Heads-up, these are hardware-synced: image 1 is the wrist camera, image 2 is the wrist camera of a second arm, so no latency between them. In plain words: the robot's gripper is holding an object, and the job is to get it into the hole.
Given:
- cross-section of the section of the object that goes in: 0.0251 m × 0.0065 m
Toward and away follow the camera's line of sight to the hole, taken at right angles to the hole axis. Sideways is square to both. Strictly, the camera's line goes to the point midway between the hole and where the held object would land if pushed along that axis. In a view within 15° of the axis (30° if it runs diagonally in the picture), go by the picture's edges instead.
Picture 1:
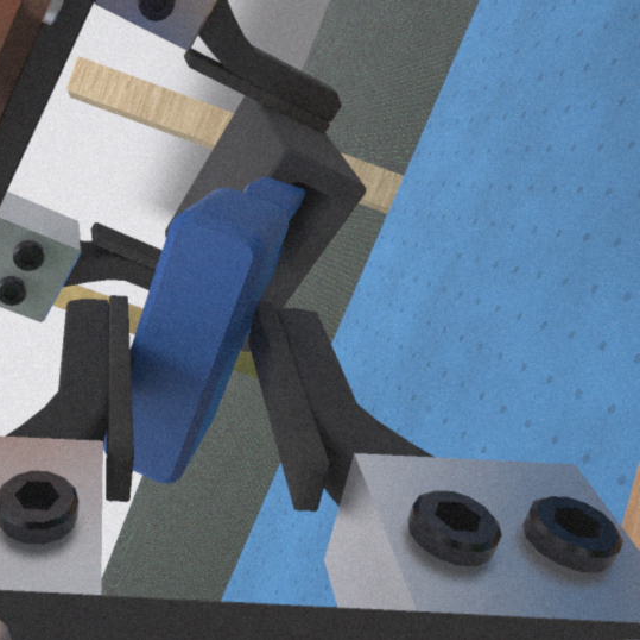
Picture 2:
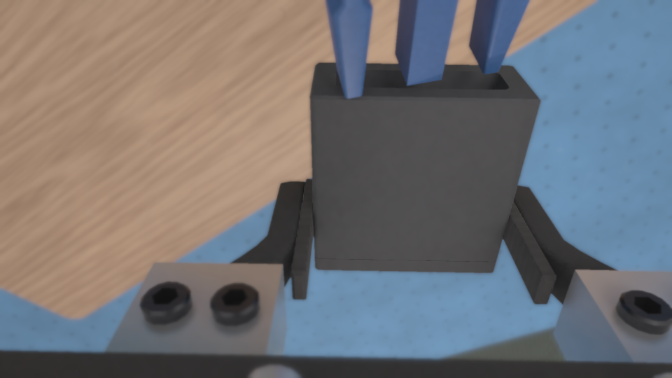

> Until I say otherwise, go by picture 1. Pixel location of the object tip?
[257, 254]
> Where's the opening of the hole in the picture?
[267, 259]
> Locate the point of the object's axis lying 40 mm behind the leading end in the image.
[190, 339]
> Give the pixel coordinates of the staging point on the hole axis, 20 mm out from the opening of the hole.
[292, 327]
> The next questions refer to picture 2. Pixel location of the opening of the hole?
[420, 79]
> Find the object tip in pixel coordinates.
[417, 69]
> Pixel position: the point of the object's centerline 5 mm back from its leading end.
[421, 41]
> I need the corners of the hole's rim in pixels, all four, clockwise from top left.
[336, 69], [498, 71], [511, 89], [334, 87]
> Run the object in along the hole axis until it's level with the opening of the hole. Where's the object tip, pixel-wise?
[415, 86]
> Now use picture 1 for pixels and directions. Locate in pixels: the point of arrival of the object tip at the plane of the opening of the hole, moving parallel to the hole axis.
[254, 246]
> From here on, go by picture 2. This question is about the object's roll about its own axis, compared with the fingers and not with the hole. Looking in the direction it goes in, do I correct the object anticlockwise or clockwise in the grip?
anticlockwise
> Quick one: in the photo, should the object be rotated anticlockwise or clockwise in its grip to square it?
It should be rotated anticlockwise in its grip.
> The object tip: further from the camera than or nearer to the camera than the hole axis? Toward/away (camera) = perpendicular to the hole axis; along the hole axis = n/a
Nearer
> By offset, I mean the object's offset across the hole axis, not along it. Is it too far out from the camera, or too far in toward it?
Too far in toward the camera, 3.0 mm.
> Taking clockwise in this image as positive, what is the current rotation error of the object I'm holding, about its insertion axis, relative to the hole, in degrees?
-12°
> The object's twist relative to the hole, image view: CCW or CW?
CCW
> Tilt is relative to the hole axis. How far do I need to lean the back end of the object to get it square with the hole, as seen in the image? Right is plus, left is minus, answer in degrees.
-2°
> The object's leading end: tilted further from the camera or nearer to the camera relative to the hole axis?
Further
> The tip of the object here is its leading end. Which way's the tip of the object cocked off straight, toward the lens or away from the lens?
Away
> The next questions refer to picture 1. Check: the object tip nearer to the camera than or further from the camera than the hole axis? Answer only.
Nearer
